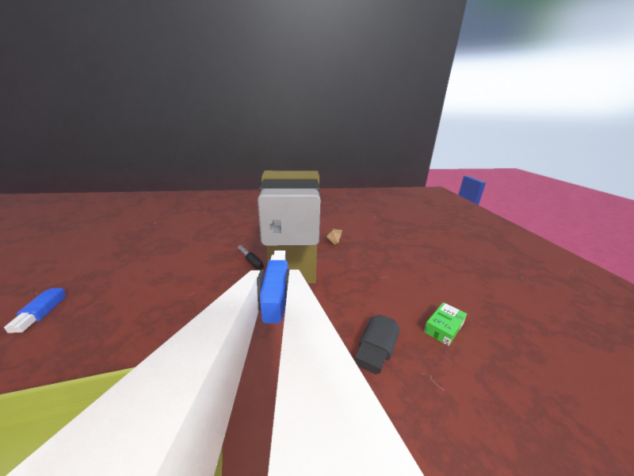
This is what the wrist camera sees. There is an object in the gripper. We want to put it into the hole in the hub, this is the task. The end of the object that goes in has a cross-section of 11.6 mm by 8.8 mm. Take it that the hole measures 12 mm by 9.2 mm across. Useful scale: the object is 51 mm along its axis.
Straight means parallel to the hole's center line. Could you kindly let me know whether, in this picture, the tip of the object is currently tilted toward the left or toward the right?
The tip is tilted toward the right.

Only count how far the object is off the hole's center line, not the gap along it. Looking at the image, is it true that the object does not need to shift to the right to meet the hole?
Yes

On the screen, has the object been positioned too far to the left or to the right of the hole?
It has been positioned too far to the right.

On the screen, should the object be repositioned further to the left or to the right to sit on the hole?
It should be repositioned further to the left.
